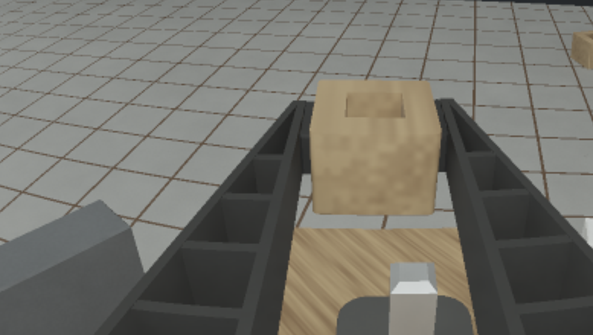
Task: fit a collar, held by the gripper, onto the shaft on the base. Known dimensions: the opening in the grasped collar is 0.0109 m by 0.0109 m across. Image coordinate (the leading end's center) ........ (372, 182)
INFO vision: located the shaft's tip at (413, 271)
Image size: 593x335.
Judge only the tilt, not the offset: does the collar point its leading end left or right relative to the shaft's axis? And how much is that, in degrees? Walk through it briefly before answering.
Leading end at (372, 182)
10 mm back along its center line: (373, 139)
If it were straight, that would be at (372, 139)
The difference has a component of 1.4 px right
At about 5.14 px/mm, that's 1.4 / 5.14 = 0.3 mm
Its upper end leans asin(0.3 / 10) = 2° that way, so its leading end points left
=> left, 2°

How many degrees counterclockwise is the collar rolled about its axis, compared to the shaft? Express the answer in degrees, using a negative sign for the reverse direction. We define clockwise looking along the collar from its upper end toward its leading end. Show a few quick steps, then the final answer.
Across its leading end, its midline runs from (316, 181) to (429, 182)
Matched to the shaft, that would run from (316, 180) to (429, 183)
So it's rolled about 1° counterclockwise
=> 1

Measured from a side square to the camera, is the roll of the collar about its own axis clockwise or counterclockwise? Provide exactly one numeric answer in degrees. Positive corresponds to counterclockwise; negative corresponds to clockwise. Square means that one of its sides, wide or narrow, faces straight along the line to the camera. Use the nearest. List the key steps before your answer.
Across its leading end, its midline runs from (316, 181) to (429, 182)
Square to the camera, that would run from (316, 180) to (429, 183)
So it's rolled about 2° counterclockwise
=> 2
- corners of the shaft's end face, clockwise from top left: (398, 262), (426, 262), (428, 281), (399, 281)
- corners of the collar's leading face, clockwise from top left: (320, 152), (423, 153), (434, 216), (312, 215)
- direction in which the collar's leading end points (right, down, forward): [-0.01, 0.94, 0.33]
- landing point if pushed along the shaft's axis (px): (373, 272)
